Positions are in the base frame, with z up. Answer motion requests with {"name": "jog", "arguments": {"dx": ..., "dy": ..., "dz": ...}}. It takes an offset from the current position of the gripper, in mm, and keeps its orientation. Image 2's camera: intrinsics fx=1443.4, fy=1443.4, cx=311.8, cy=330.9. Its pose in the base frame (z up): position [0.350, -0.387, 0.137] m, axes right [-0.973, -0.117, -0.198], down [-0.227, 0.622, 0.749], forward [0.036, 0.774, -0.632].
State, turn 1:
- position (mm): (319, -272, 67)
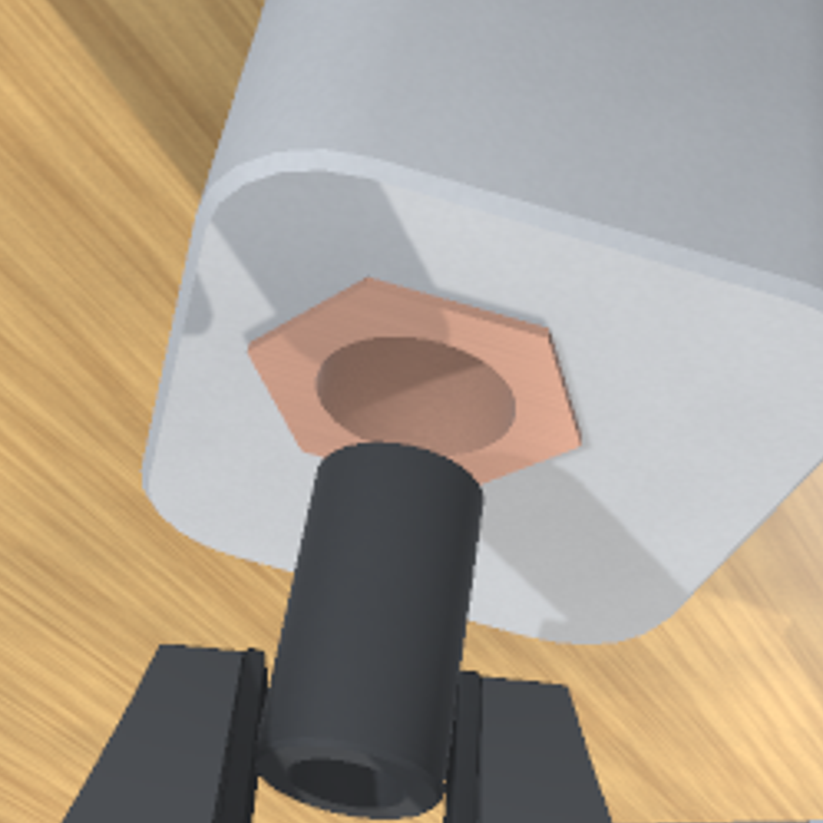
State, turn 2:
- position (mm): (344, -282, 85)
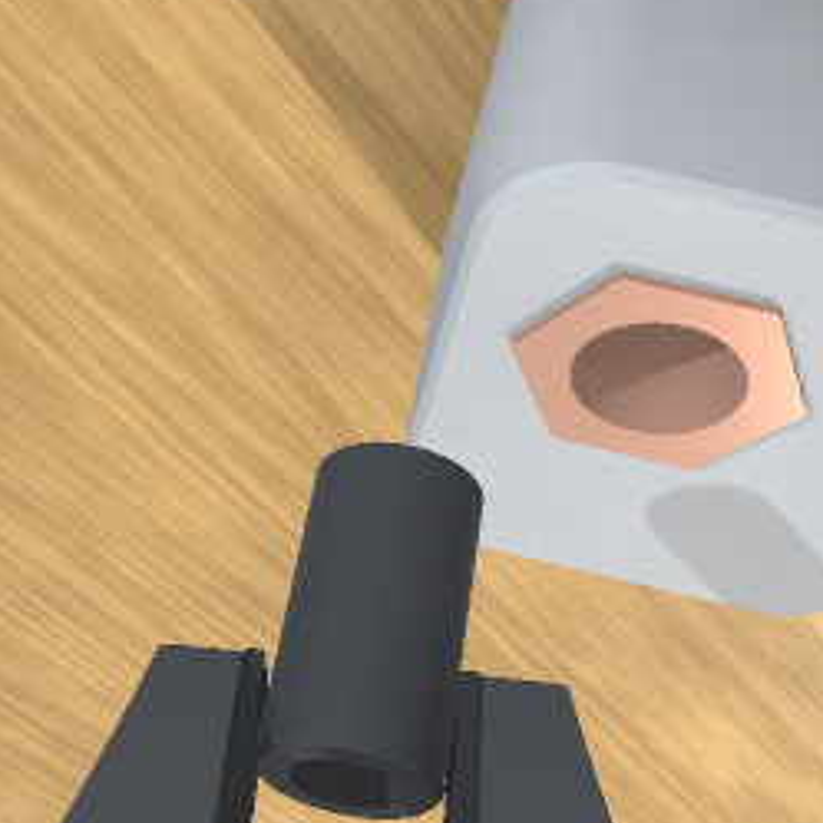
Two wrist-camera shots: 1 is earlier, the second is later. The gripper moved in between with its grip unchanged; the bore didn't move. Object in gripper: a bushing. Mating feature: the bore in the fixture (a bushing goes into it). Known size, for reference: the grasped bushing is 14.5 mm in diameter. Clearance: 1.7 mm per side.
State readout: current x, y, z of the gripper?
(344, -282, 85)
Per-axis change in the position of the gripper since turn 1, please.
(25, -10, 18)
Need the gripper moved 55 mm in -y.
{"name": "jog", "arguments": {"dx": 0, "dy": -55, "dz": 0}}
